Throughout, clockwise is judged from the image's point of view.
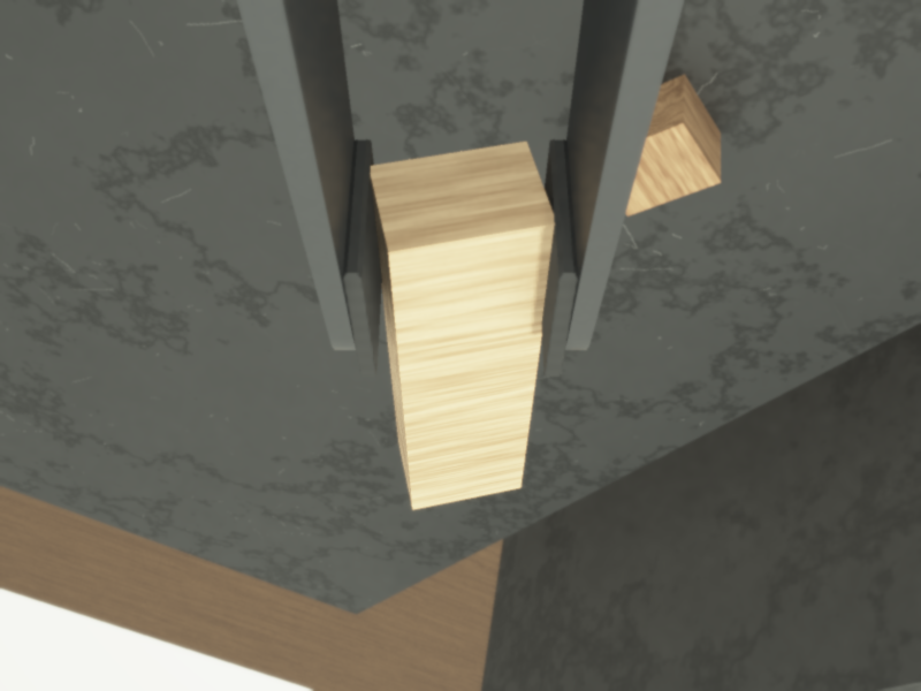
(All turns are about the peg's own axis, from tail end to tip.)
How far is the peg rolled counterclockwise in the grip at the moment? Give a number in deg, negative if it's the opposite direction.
13
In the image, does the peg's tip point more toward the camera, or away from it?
away
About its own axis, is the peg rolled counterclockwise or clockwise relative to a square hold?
counterclockwise
